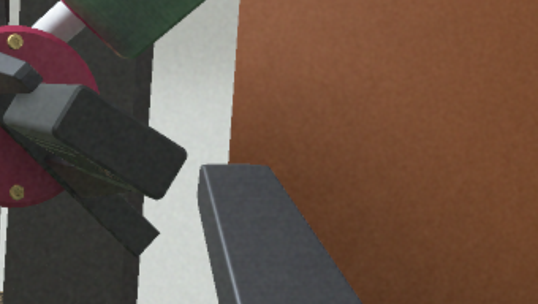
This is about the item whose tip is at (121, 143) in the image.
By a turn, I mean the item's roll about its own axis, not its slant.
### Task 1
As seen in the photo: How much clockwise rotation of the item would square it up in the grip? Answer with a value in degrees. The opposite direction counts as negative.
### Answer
12.3
